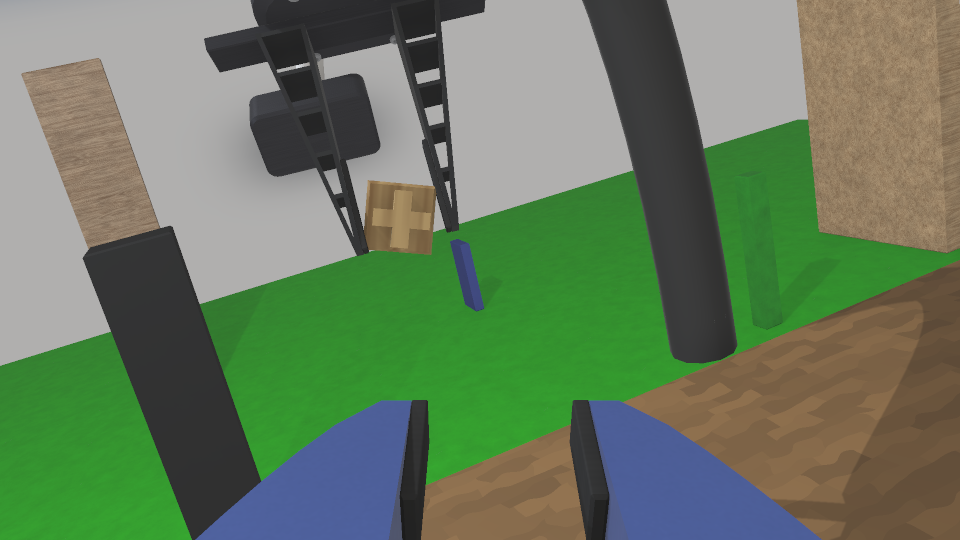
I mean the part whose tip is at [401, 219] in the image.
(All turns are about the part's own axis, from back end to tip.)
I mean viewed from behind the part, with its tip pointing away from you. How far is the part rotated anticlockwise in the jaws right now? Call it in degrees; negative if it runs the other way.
+19
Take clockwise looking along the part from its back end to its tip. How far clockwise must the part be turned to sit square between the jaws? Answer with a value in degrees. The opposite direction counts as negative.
+19
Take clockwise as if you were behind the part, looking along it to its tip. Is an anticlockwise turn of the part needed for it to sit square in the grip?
no
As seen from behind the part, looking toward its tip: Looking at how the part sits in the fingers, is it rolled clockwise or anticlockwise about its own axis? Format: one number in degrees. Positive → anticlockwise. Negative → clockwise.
+19
